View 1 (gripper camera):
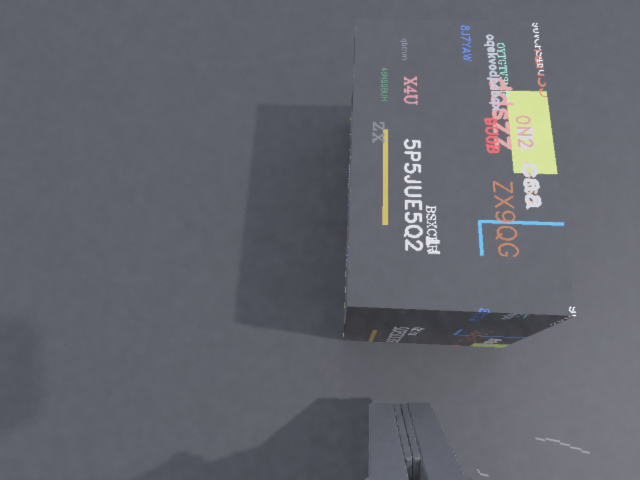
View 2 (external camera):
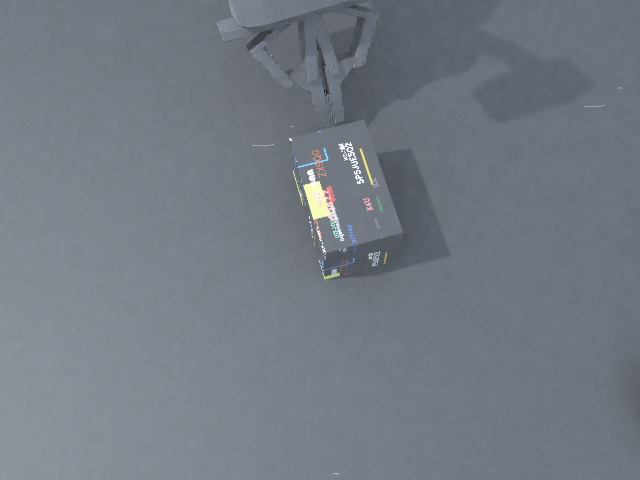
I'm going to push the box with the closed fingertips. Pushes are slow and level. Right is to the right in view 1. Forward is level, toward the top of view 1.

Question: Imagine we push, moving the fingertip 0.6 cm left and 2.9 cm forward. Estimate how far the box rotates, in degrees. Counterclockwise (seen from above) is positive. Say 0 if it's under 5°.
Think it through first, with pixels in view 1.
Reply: The push goes from (399, 421) to (370, 303).
In view 1, it goes mostly up.
The center of mass is at (433, 192). Projected to the push's height, it's at (429, 202).
The push's line passes left of the center of mass.
Pushing up, left of the center of mass, turns it clockwise.
Answer: -6

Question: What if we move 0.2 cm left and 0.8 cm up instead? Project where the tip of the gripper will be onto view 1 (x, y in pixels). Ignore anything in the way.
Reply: (396, 421)

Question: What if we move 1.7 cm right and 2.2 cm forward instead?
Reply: (462, 330)
